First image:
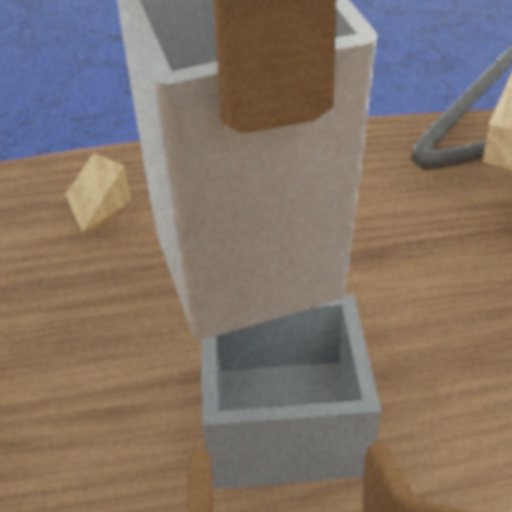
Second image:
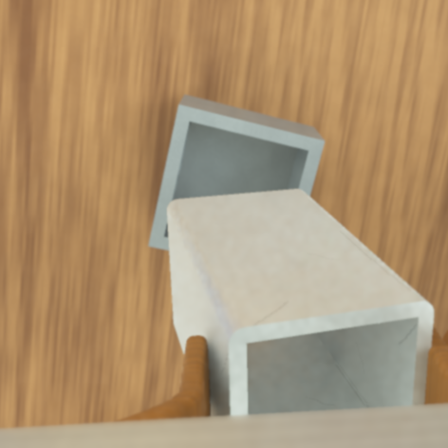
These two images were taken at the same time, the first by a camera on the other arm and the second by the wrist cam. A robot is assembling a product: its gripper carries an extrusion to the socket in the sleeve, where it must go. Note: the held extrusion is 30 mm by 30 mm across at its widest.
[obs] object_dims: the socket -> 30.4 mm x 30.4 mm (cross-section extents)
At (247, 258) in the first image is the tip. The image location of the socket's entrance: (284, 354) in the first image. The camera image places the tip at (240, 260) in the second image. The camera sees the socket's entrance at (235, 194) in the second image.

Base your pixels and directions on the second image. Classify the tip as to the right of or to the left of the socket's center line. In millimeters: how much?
0 mm
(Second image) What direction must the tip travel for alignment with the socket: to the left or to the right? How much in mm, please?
0 mm
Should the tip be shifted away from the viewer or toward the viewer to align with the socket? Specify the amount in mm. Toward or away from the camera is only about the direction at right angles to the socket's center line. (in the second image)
Toward, 7 mm
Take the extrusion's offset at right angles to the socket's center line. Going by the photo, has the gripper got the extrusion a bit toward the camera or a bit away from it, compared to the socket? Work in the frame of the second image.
A bit away from the camera, 7 mm.
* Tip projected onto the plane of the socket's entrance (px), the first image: (253, 364)
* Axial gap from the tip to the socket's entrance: 30 mm
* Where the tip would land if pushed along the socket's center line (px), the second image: (238, 221)
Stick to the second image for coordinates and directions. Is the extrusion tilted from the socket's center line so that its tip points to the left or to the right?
Left
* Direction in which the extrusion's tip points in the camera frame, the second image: [-0.32, -0.32, 0.89]
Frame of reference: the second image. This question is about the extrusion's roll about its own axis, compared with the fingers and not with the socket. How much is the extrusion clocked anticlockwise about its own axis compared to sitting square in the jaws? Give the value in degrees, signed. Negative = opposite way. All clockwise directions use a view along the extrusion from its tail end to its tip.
-0.4
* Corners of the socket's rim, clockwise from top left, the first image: (214, 313), (342, 304), (362, 400), (218, 411)
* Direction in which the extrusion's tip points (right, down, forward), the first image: [-0.01, 0.55, 0.84]
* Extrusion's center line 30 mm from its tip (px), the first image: (242, 144)
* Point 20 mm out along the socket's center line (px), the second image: (236, 215)
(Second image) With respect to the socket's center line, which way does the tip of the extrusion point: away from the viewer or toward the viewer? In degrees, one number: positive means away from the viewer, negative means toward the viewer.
-3.5
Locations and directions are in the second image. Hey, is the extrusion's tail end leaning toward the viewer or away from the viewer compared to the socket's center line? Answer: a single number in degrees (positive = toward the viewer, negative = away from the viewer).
-3.5
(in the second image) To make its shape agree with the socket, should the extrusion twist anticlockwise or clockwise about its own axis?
Clockwise
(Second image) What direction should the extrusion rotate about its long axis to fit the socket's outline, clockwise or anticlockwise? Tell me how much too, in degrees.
Clockwise, 15.0°
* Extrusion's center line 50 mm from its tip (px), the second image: (317, 381)
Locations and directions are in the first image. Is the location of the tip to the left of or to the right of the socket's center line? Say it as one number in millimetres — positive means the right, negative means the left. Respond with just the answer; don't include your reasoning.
-7
